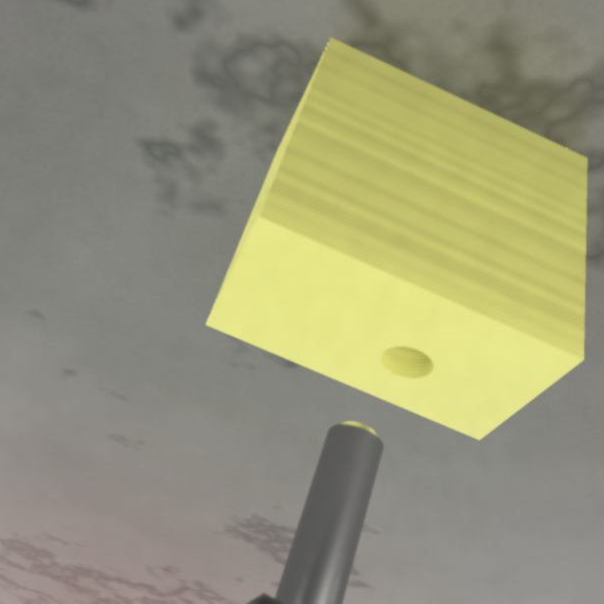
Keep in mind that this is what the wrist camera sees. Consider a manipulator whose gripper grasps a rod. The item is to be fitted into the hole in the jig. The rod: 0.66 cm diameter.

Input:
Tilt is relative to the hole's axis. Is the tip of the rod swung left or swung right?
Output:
It's swung right.
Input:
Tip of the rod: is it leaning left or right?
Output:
Right.
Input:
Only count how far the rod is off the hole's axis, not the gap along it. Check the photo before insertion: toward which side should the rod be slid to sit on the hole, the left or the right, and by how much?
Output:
The right, 4.0 mm
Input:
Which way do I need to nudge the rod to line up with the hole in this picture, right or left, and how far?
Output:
Right, 4.0 mm
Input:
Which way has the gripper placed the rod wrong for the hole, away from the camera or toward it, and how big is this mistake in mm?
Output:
Toward the camera, 3.3 mm.
